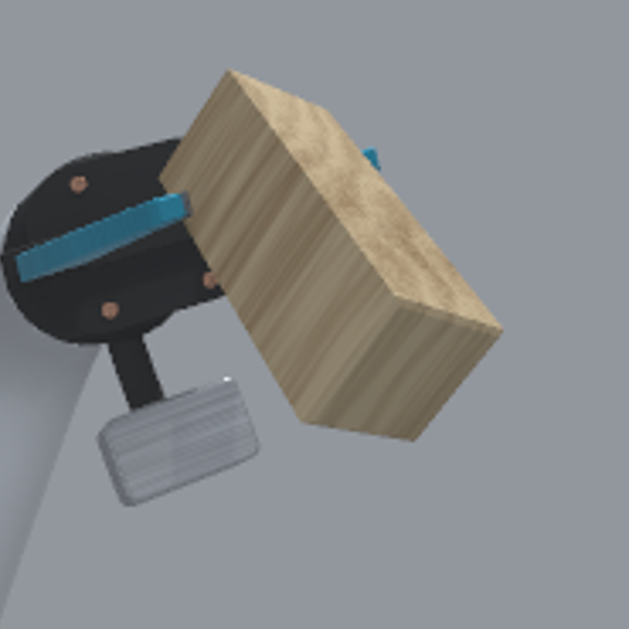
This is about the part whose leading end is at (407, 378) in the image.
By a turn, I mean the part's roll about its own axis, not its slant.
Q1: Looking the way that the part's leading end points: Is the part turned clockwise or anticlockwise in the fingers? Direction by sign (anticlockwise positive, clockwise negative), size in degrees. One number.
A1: 31.8
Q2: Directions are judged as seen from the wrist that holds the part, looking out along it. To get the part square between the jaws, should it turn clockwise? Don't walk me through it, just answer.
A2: yes
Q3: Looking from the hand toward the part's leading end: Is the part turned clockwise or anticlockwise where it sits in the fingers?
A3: anticlockwise
